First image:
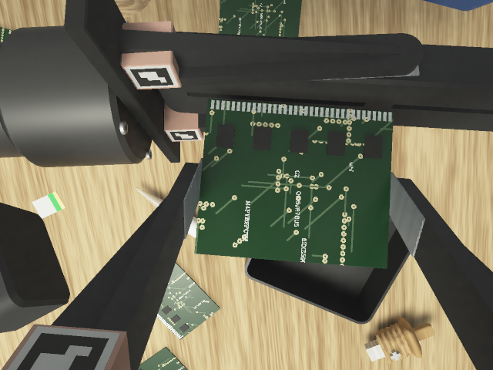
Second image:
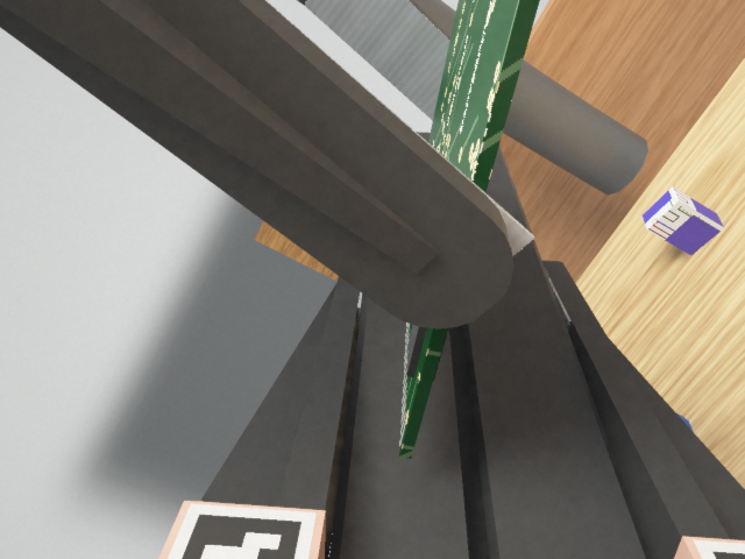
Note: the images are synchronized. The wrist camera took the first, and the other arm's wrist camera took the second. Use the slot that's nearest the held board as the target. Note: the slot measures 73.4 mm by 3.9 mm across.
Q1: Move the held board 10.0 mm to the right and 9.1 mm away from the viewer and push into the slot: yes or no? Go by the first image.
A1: No. That move goes the wrong way. Tilt the held board's tail end 7° toward the viewer, pivoting on its leading end. Move the held board 10.0 mm to the left and 9.1 mm away from the viewer. Then guide it straight in.
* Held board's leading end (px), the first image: (299, 105)
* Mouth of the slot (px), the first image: (275, 99)
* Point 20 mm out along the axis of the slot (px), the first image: (272, 145)
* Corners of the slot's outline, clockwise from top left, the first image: (186, 92), (365, 102), (363, 106), (188, 96)
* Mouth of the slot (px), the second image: (463, 370)
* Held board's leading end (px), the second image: (411, 305)
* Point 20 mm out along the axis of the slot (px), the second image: (478, 272)
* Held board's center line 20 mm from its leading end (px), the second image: (434, 207)
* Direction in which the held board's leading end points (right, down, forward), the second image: [-0.15, 0.83, 0.54]
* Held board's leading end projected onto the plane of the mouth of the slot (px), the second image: (409, 333)
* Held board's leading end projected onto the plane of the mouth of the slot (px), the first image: (300, 90)
